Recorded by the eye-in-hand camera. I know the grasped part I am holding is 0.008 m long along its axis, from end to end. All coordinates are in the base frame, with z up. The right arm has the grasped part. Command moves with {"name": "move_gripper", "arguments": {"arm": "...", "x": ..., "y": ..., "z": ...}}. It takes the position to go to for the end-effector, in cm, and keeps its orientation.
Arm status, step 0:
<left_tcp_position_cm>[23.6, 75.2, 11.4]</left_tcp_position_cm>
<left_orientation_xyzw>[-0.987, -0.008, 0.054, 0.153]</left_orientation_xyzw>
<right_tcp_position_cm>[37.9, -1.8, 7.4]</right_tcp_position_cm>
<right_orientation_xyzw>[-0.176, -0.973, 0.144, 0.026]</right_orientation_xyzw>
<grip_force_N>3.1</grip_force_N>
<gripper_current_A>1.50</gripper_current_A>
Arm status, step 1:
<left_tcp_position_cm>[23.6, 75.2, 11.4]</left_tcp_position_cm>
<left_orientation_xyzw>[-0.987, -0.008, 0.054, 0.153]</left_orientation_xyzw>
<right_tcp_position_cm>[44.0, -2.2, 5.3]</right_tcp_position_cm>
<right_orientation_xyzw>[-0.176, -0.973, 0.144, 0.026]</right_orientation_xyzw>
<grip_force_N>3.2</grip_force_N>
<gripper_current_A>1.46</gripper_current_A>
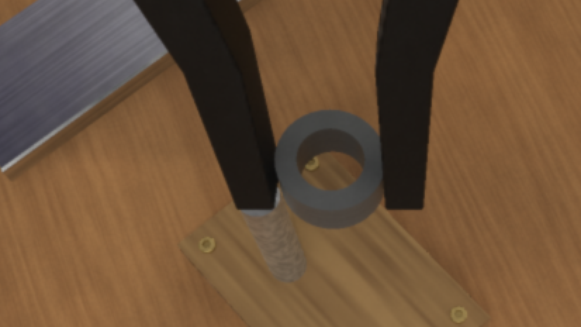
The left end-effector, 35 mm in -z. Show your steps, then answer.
Now at [23.6, 75.2, 11.4]
Move by [0.0, 0.0, -3.5]
x: 23.6 + 0.0 = 23.6
y: 75.2 + 0.0 = 75.2
z: 11.4 - 3.5 = 7.9
So: {"name": "move_gripper", "arguments": {"arm": "left", "x": 23.6, "y": 75.2, "z": 7.9}}

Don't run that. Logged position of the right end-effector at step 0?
[37.9, -1.8, 7.4]

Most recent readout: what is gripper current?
1.46 A

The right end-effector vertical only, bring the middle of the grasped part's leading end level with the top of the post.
{"name": "move_gripper", "arguments": {"arm": "right", "x": 44.0, "y": -2.2, "z": 4.7}}
